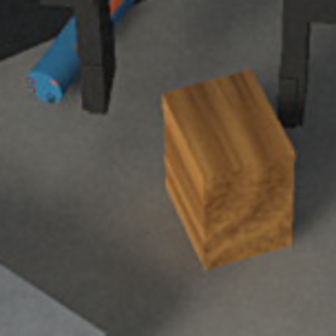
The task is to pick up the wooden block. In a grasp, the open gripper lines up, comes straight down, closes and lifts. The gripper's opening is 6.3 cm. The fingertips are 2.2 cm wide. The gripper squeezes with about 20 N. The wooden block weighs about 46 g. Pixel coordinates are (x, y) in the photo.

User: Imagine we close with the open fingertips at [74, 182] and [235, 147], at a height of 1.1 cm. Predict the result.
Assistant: A finger hits the wooden block on the way in.
